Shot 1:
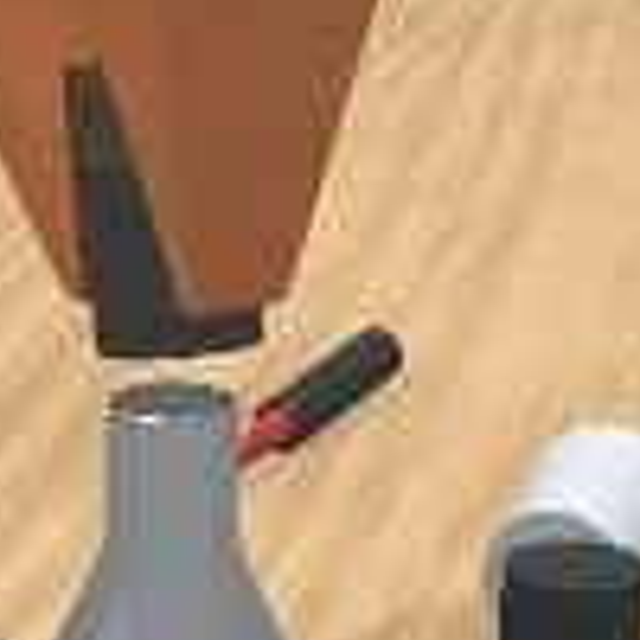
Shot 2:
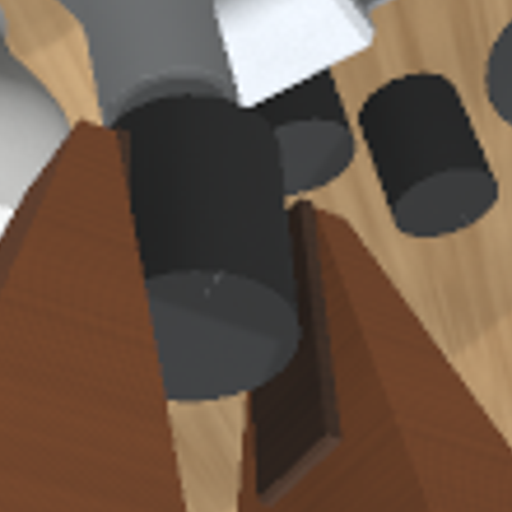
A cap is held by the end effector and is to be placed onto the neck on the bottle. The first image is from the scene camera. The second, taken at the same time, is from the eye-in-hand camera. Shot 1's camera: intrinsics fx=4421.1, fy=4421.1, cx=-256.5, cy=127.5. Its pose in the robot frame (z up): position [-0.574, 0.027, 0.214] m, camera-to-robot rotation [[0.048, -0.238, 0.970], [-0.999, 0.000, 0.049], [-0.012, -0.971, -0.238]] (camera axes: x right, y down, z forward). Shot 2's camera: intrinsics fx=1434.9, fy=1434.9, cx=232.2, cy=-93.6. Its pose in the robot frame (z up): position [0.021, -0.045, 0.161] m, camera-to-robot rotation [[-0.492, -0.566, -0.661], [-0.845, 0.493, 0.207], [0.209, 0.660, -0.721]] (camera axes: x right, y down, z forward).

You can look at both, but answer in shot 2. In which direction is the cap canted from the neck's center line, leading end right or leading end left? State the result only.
right
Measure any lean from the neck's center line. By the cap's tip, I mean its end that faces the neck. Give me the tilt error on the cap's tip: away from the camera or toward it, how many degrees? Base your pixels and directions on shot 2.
Away from the camera, 7°
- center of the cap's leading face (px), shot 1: (180, 347)
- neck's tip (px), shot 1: (173, 399)
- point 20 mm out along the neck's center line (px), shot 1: (175, 230)
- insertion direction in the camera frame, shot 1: [0.01, 0.97, 0.24]
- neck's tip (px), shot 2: (172, 117)
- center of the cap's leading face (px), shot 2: (188, 159)
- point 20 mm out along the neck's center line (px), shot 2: (209, 274)
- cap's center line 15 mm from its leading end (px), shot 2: (192, 275)
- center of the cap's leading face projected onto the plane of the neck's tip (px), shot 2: (177, 113)
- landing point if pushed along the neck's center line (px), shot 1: (179, 399)
